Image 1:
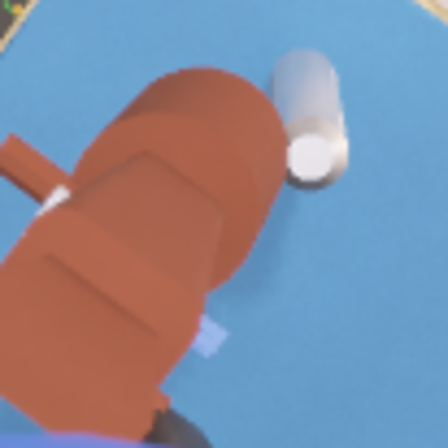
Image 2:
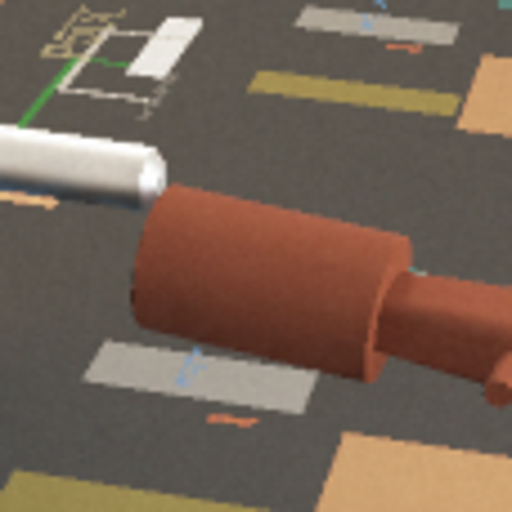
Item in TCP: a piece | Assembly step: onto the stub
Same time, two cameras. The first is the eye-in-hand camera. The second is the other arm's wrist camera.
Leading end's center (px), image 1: (202, 151)
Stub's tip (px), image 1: (310, 157)
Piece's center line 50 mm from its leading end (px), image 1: (107, 286)
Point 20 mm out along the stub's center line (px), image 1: (315, 209)
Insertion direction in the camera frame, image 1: [0.08, -0.22, 0.97]
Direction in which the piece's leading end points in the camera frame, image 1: [0.18, -0.19, 0.97]
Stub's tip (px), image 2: (161, 181)
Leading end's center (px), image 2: (156, 256)
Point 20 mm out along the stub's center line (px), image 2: (351, 209)
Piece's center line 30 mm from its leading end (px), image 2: (442, 323)
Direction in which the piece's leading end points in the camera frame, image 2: [-0.93, -0.26, 0.25]
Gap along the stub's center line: 1.8 mm
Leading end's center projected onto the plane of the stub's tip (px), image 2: (139, 253)
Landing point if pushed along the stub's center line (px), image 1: (203, 146)
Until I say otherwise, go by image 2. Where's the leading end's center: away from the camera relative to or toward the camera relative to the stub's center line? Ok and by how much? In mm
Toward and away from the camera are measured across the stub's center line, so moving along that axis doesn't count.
Toward, 5.5 mm
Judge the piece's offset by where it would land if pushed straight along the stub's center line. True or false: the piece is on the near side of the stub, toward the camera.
True
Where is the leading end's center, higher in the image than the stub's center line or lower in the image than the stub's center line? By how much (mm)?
Lower, 7.6 mm
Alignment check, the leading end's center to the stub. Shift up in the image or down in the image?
Up
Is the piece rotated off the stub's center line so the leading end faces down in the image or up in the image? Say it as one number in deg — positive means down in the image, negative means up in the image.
-4.3
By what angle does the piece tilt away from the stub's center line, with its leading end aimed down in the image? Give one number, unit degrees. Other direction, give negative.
-4.3
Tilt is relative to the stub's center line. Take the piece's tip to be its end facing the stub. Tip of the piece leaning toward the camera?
No
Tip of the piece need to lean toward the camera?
Yes
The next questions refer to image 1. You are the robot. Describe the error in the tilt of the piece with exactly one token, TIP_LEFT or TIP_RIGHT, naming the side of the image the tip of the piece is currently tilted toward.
TIP_RIGHT
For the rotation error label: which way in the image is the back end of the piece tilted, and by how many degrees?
Left, 5.8°
